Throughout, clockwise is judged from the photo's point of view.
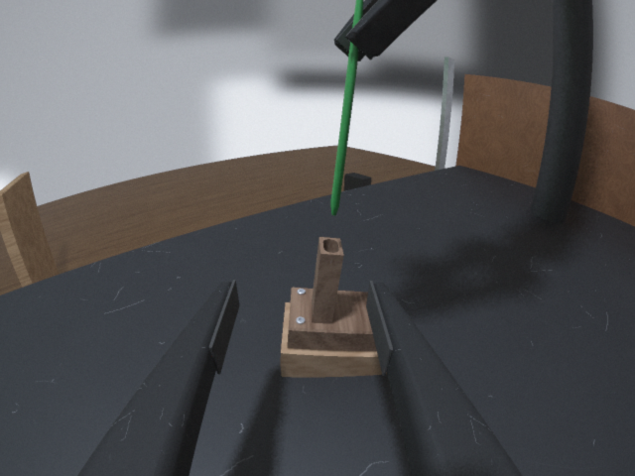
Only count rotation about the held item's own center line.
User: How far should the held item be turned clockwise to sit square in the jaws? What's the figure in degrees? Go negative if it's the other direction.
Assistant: -17
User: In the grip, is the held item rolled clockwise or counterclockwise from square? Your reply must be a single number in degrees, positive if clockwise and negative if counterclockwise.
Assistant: 17
